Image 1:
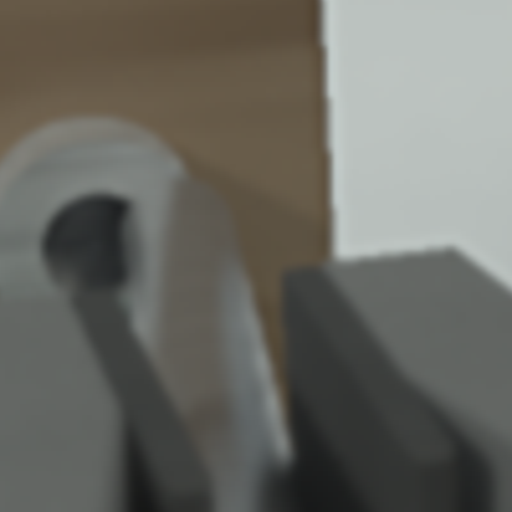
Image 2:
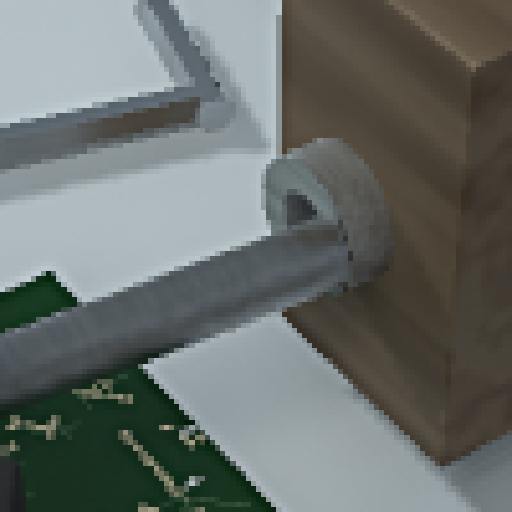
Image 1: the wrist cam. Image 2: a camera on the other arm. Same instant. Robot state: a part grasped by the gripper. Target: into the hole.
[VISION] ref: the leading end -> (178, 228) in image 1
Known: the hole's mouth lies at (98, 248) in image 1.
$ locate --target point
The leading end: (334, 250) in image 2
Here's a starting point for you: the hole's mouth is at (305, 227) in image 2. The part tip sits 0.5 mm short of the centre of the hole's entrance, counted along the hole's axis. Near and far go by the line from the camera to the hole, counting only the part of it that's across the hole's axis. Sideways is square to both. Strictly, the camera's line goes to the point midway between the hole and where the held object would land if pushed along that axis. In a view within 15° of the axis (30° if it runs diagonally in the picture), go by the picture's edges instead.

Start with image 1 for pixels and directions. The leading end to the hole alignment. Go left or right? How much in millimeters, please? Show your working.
Leading end at (178, 228), hole at (98, 248)
Gap along the axis ≈ 0.5 mm
Pushed straight in, it lands at (177, 226)
Its miss has a component of 80.3 px right
Scale that way ≈ 14.72 px/mm
Offset = 80.3 / 14.72 = 5.5 mm
Answer: 5.5 mm left
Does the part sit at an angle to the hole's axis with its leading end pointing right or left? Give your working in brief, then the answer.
Leading end at (178, 228)
30 mm back along its center line: (207, 389)
If it were straight, that would be at (256, 386)
The difference has a component of 46.6 px left
At about 17.3 px/mm, that's 46.6 / 17.3 = 2.7 mm
Its back end leans asin(2.7 / 30) = 5° that way, so its leading end points right
Answer: Right
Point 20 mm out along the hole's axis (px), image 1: (139, 349)
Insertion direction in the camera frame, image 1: [-0.04, -0.37, 0.93]
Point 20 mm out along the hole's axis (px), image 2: (143, 302)
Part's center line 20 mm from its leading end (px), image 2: (159, 316)
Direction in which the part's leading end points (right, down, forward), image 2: [0.86, -0.36, 0.36]
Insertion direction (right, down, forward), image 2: [0.81, -0.43, 0.41]
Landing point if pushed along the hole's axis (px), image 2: (337, 248)
